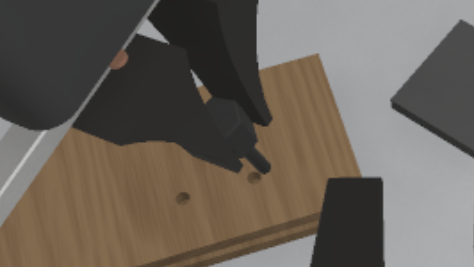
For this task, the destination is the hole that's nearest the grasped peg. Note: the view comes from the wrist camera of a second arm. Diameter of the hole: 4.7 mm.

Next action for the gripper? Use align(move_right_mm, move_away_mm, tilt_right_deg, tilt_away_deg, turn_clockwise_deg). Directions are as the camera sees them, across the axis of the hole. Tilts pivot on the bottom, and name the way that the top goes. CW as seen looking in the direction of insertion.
align(-4.1, -1.5, 11, 8, 0)
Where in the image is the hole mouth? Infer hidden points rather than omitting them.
(254, 177)
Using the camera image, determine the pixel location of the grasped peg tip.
(264, 167)
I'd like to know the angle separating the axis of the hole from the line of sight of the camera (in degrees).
30.8
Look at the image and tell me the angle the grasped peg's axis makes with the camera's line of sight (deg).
25.2
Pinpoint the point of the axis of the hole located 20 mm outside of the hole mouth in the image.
(243, 145)
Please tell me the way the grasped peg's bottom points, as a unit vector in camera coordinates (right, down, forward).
[0.16, 0.24, 0.96]
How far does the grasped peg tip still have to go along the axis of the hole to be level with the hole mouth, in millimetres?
1.8 mm
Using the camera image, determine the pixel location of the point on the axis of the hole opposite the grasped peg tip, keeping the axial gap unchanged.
(253, 175)
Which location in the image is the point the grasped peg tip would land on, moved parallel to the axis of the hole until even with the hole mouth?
(265, 170)
